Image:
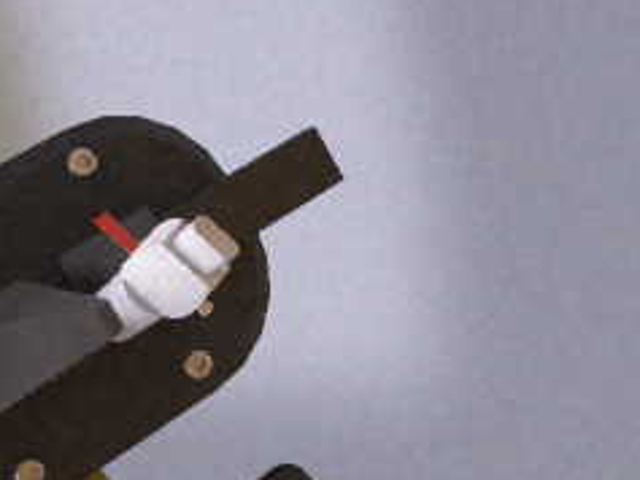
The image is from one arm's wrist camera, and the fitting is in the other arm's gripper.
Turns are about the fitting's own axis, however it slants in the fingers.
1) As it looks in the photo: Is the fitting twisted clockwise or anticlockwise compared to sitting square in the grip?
anticlockwise
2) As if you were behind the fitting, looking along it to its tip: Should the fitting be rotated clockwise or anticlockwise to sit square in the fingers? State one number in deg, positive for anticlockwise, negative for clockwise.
17
